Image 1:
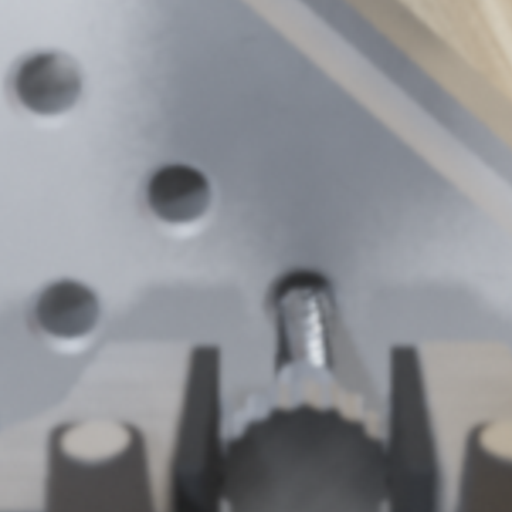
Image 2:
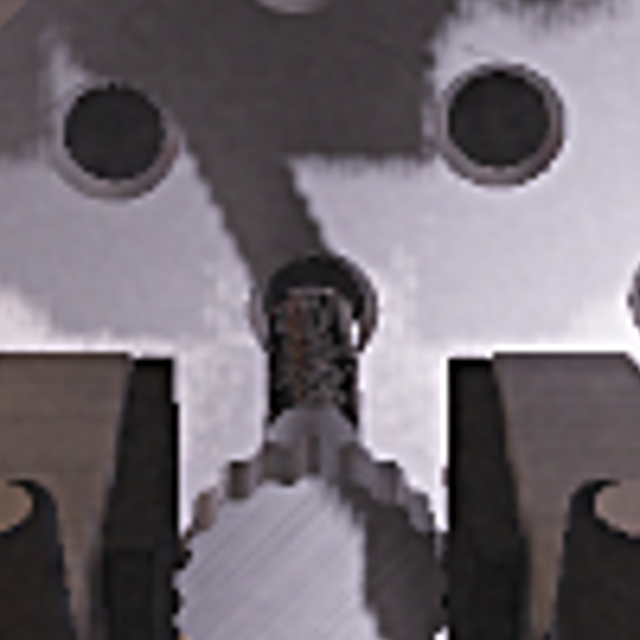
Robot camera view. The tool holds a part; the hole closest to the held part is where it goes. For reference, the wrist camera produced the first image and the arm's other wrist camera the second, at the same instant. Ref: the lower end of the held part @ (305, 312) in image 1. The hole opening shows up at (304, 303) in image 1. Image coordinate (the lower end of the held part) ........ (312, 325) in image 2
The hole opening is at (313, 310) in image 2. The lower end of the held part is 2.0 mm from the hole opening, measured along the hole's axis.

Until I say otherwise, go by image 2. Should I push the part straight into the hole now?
Yes. It's lined up and straight, so push it straight in.
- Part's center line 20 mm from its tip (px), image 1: (305, 411)
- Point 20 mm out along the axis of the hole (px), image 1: (308, 400)
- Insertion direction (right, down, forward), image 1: [-0.02, -0.23, 0.97]
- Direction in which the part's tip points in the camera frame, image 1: [0.00, -0.22, 0.97]
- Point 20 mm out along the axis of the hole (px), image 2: (307, 469)
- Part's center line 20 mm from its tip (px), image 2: (312, 488)
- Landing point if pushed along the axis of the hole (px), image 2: (313, 311)
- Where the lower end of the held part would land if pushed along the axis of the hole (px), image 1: (304, 303)
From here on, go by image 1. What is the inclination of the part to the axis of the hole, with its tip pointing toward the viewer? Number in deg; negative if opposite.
0
